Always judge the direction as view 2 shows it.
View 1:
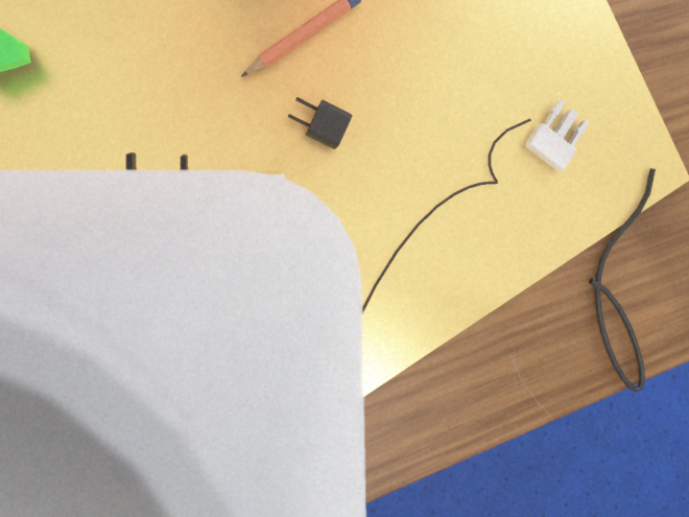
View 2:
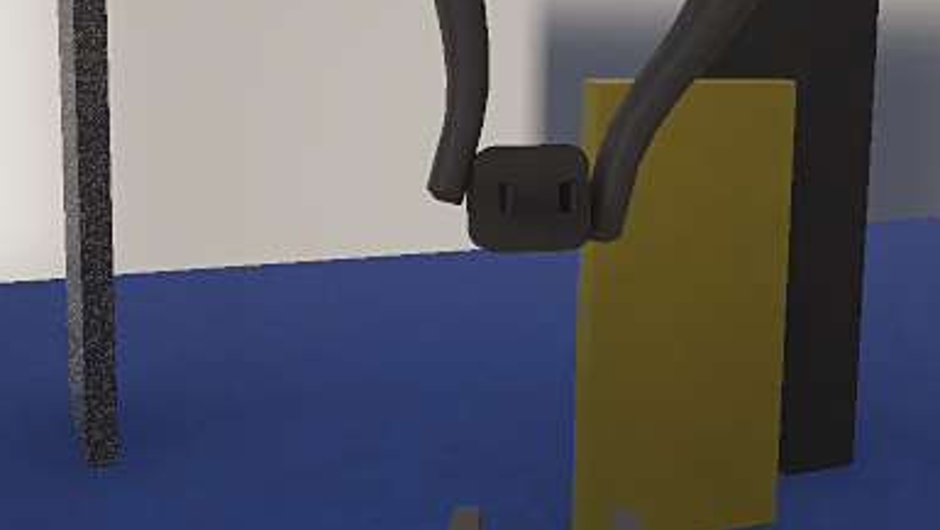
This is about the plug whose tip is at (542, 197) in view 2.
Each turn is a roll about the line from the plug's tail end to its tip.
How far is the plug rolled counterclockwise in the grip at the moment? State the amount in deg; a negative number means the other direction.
16

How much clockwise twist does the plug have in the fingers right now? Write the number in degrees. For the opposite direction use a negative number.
-16
